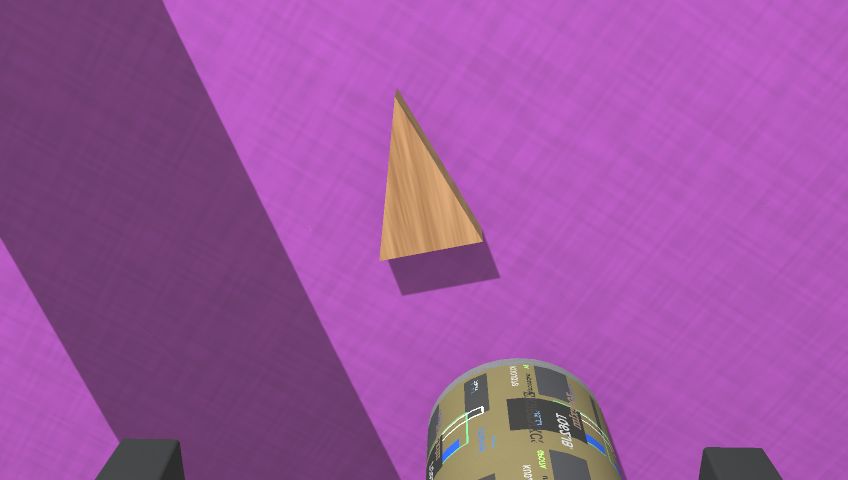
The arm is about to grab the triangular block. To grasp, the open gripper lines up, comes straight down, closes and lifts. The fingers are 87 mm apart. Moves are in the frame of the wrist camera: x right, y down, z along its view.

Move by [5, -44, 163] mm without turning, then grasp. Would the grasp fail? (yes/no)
no
